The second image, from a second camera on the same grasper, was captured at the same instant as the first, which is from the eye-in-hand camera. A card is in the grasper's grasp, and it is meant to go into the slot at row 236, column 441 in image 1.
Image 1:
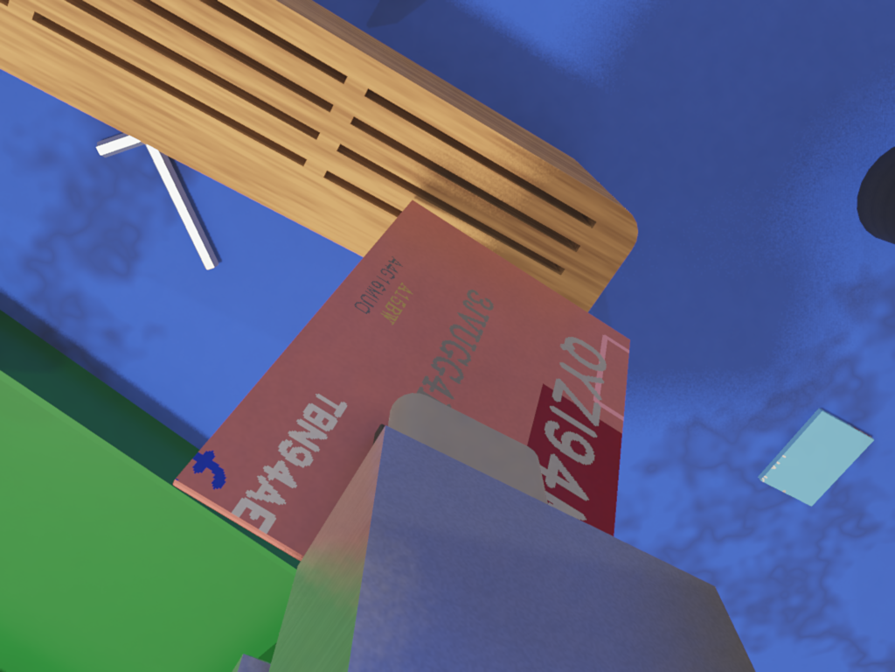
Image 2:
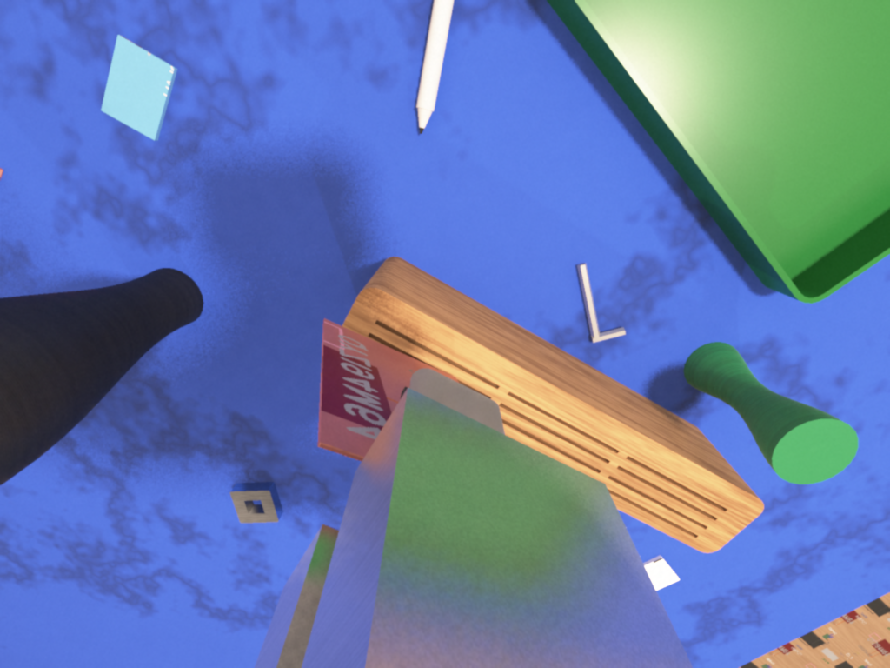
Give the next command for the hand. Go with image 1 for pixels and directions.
Swing the card's rear end 18.2° to the right, pivoting on its leading end. Shift the card 14.4 mm to the left and 9.6 mm nearer to the camera. Then slide it straight in.
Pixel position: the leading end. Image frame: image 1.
(521, 271)
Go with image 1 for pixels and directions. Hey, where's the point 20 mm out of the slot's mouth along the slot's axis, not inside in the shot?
(445, 268)
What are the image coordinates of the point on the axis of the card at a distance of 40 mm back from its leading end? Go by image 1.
(480, 378)
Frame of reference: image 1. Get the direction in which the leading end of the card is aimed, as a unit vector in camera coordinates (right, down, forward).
[0.25, -0.50, 0.83]
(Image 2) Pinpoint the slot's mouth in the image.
(438, 355)
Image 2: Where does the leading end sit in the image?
(393, 350)
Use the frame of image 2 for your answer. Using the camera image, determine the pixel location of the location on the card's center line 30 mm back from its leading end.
(407, 379)
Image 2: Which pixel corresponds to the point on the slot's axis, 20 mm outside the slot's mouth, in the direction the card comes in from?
(435, 380)
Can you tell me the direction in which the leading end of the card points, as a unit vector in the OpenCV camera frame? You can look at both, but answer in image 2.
[-0.25, -0.26, 0.93]
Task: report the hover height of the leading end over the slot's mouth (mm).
7.6 mm
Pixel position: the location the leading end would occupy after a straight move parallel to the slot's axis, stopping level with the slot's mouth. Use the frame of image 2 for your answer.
(396, 342)
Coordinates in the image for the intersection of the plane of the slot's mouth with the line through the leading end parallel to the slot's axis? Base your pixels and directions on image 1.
(516, 259)
